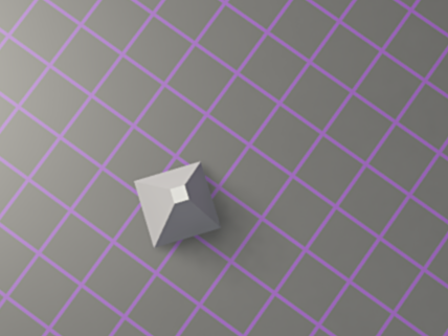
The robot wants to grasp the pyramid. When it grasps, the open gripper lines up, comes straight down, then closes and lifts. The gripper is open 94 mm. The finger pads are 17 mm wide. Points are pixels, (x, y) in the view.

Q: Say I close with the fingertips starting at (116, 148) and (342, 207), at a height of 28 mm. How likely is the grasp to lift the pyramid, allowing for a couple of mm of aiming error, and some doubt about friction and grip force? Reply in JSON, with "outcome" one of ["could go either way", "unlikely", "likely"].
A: {"outcome": "unlikely"}
